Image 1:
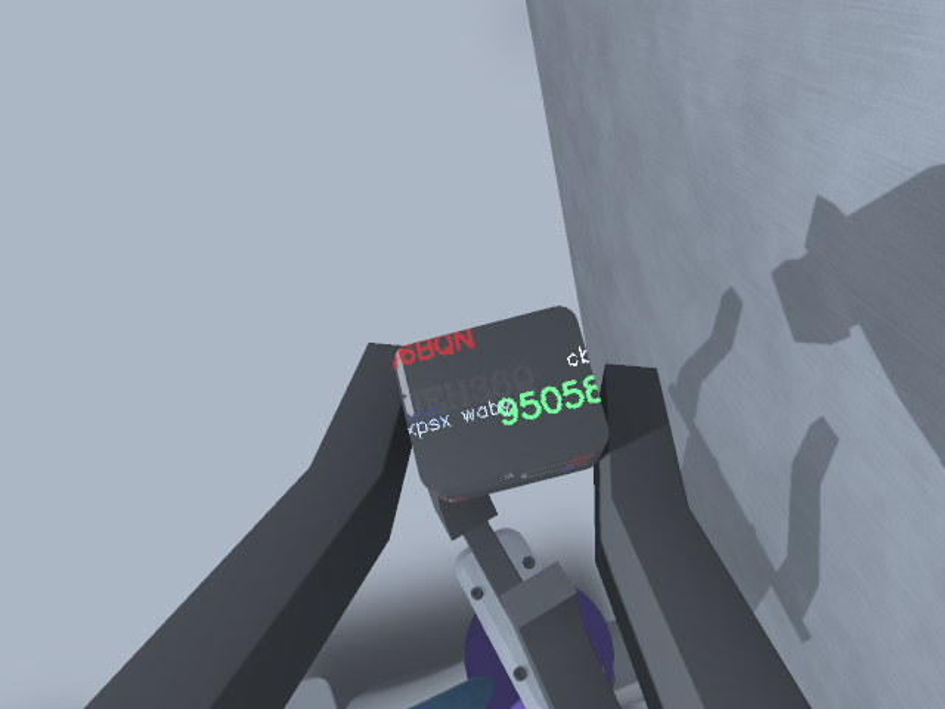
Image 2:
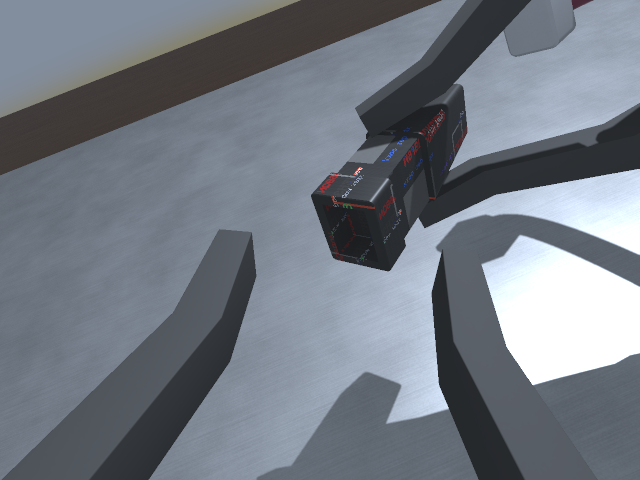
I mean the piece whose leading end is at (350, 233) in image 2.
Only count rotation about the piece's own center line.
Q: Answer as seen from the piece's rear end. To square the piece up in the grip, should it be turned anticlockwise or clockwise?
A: Clockwise

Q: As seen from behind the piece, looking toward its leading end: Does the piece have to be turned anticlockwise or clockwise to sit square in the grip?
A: Clockwise
